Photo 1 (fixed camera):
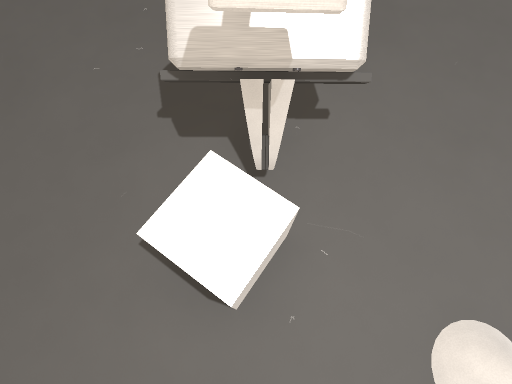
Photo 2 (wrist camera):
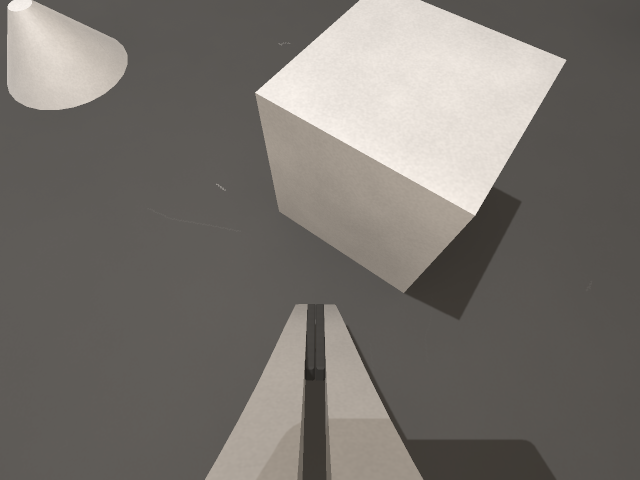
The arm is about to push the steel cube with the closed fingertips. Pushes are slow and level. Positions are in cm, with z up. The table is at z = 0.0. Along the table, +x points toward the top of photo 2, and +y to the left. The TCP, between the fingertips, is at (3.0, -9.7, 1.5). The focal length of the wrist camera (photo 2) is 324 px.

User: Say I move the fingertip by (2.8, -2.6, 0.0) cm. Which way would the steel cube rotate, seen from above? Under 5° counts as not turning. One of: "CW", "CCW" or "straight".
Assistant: CCW

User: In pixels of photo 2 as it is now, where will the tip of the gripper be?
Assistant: (392, 227)

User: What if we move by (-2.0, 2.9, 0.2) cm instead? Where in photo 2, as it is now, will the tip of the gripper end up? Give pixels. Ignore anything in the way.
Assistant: (209, 380)

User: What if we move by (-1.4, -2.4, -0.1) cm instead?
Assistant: (399, 358)
